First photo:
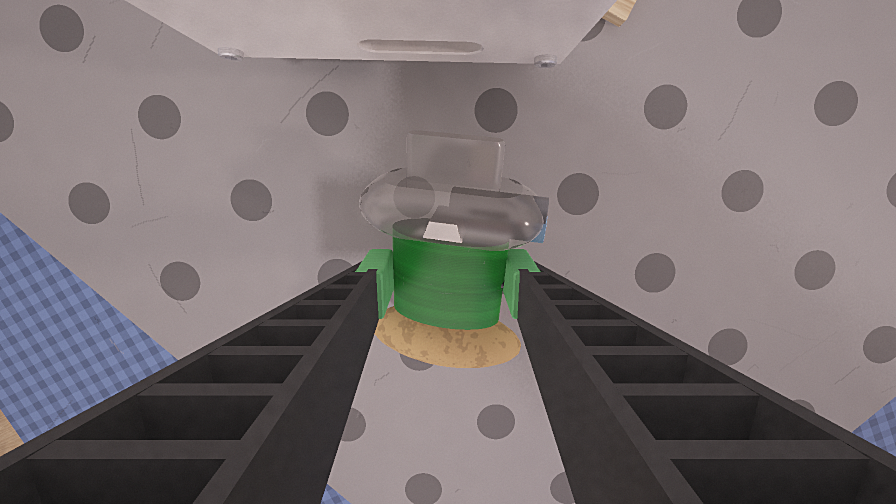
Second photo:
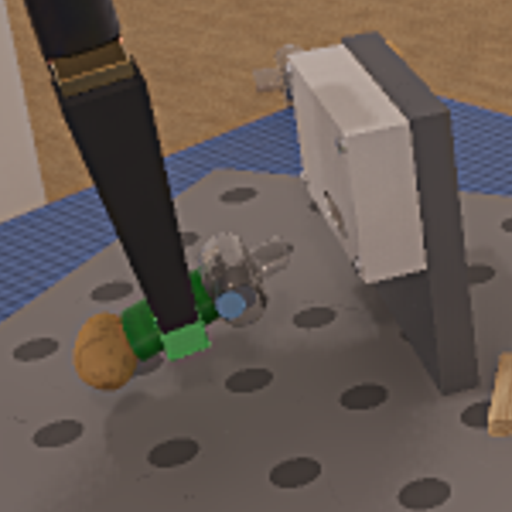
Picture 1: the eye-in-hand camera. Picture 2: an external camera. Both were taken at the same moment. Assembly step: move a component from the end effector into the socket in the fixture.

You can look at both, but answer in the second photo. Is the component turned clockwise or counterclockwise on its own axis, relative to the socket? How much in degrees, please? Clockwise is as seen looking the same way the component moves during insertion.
counterclockwise, 11°

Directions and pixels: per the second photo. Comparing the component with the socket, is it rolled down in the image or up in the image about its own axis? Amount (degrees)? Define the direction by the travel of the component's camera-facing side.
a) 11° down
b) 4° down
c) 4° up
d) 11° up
d

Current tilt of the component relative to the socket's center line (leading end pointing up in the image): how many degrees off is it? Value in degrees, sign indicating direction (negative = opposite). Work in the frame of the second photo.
17

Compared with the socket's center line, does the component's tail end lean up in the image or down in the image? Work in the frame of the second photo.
down

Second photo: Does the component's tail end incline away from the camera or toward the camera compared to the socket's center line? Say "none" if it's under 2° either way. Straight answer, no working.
away

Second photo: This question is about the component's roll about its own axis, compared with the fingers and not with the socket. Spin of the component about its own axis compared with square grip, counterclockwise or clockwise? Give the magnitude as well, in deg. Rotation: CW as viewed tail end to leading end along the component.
counterclockwise, 11°

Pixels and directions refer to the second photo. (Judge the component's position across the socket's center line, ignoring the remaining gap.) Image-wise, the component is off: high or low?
Low

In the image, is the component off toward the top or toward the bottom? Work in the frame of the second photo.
Bottom

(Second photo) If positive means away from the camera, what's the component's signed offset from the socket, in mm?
-6.9 mm
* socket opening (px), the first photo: (420, 47)
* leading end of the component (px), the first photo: (455, 135)
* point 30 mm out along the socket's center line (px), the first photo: (419, 161)
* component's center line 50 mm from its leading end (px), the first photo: (447, 280)
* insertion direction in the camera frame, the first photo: [0.02, -0.99, -0.16]
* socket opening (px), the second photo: (335, 213)
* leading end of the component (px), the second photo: (285, 248)
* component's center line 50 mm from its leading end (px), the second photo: (166, 316)
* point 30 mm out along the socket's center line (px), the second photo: (258, 231)
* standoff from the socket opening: 22.2 mm
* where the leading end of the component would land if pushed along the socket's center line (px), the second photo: (342, 235)
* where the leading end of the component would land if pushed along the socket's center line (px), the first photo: (457, 54)
